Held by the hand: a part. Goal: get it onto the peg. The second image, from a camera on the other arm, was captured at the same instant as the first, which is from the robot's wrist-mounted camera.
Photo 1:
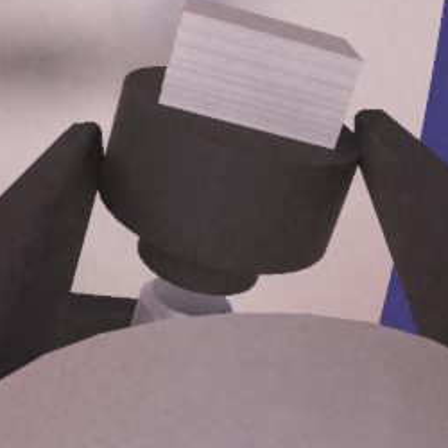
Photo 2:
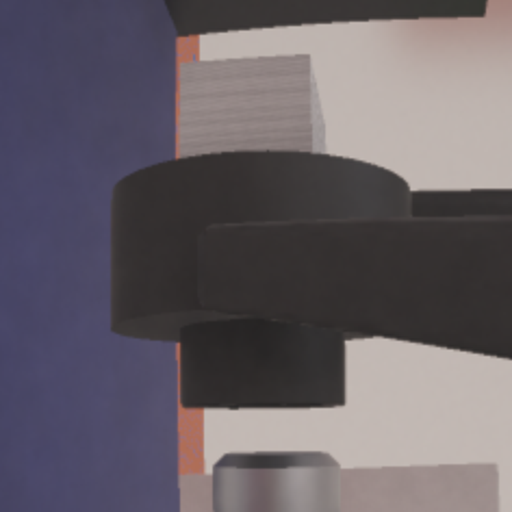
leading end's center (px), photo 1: (197, 261)
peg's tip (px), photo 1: (189, 294)
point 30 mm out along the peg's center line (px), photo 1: (227, 170)
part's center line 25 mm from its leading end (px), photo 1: (230, 156)
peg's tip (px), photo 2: (276, 452)
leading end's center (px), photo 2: (263, 406)
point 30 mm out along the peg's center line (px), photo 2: (273, 268)
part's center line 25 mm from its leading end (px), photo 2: (261, 254)
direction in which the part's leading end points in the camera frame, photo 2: [0.01, 1.00, 0.05]
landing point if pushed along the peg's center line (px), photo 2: (264, 452)
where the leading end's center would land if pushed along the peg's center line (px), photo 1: (188, 289)
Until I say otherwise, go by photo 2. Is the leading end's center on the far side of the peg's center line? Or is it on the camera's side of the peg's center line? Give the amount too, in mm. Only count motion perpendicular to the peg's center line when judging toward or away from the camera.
0.1 mm to the far side
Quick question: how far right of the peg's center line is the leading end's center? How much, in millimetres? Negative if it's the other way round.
-2.0
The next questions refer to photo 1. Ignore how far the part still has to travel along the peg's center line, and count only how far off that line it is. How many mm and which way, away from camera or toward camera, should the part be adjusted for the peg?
1.9 mm toward the camera.
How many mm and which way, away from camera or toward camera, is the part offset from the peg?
1.9 mm away from the camera.
